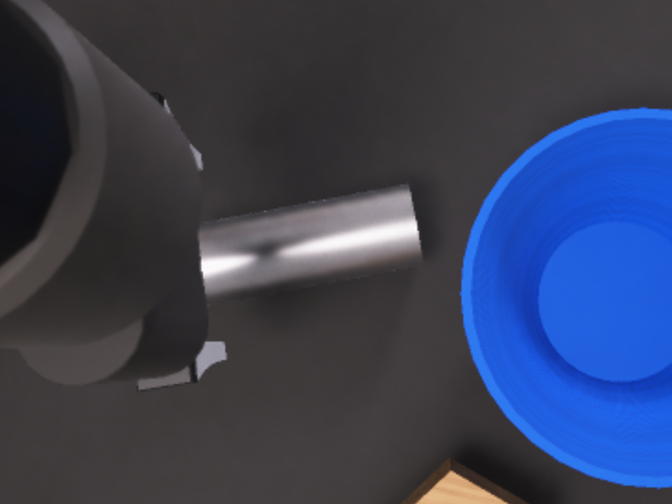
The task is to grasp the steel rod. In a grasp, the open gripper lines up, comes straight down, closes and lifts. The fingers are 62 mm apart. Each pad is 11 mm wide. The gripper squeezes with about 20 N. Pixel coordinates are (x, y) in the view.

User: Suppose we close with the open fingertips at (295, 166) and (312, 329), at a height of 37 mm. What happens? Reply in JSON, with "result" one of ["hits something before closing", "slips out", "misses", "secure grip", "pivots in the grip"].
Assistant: {"result": "misses"}
